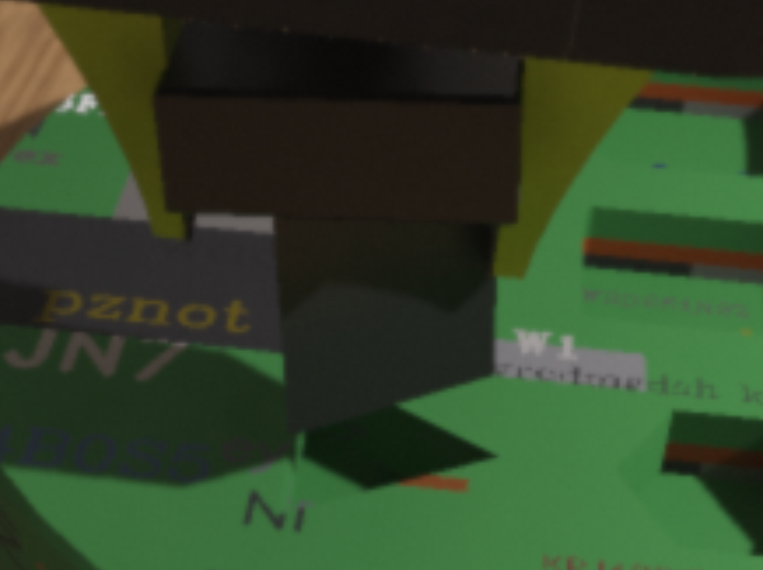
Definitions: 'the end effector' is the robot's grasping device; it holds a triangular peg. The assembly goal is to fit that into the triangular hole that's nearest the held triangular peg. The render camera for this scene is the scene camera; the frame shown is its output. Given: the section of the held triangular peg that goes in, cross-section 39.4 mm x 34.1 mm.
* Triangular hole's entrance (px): (362, 442)
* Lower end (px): (366, 369)
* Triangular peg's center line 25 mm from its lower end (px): (362, 252)
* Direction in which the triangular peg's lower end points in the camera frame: [0.04, 0.75, 0.66]
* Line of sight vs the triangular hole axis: 50°
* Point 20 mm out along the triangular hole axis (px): (367, 355)
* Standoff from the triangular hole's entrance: 15.4 mm
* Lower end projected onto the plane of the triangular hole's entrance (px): (362, 435)
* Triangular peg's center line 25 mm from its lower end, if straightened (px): (373, 253)
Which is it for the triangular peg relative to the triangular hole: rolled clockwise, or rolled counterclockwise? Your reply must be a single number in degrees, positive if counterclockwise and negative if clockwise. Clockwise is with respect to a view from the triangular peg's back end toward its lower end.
0
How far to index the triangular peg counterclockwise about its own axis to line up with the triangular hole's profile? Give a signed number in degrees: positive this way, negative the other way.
0
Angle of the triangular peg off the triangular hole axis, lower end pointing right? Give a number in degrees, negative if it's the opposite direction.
4
